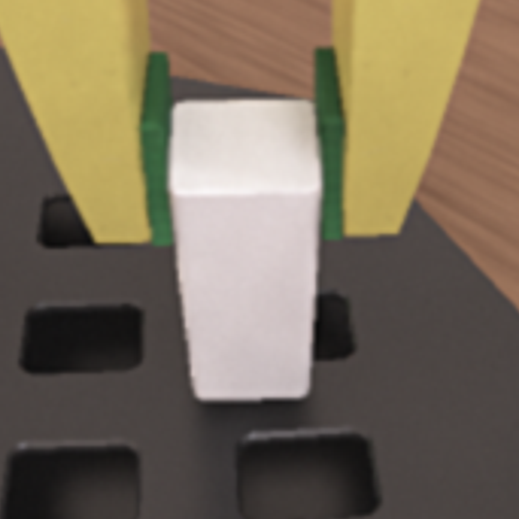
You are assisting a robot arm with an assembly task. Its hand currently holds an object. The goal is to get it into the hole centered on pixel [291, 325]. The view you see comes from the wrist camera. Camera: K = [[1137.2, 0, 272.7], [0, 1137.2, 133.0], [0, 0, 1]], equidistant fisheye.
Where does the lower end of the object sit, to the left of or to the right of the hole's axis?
Left

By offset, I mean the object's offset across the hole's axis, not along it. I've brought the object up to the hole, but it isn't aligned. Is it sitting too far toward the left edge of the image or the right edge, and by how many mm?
The left edge, 6.2 mm
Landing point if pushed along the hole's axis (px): (251, 376)
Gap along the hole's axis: 3.7 mm
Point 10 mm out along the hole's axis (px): (291, 278)
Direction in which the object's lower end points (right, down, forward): [0.00, 0.63, 0.77]

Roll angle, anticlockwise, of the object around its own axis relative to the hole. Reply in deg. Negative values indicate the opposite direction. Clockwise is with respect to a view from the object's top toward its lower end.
-2.0
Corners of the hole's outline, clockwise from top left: (231, 296), (344, 289), (355, 356), (234, 363)
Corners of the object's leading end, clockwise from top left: (194, 321), (305, 319), (309, 398), (193, 400)

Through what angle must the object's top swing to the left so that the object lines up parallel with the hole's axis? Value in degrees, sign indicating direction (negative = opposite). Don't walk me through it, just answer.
+0.9
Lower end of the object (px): (250, 359)

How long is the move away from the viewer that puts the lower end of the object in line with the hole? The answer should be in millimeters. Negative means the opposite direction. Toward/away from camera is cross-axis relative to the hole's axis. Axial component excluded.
+10.4

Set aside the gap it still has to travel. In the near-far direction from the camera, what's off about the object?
It's too near the camera.

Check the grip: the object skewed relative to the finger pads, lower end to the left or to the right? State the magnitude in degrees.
Left, 0.8°

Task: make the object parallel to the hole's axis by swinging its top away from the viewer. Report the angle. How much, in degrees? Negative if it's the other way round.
+15.3

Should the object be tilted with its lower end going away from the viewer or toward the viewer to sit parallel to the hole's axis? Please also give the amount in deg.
Toward, 15.3°
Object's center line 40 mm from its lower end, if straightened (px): (240, 134)
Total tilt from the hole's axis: 15.3°
